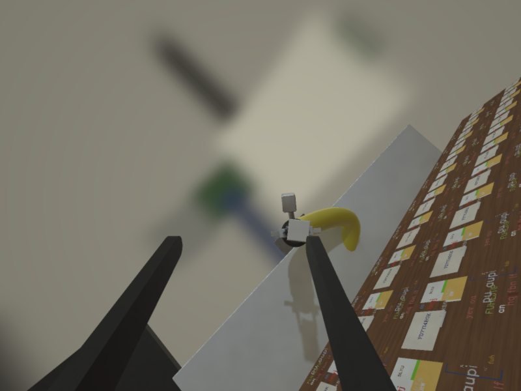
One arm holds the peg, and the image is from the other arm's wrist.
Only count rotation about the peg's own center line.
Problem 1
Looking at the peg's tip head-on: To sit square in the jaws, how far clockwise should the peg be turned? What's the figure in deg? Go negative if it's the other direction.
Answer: -11
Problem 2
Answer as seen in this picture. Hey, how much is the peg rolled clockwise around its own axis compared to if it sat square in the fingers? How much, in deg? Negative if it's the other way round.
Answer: 11
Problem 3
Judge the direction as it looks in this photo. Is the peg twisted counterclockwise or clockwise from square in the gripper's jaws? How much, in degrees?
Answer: clockwise, 11°
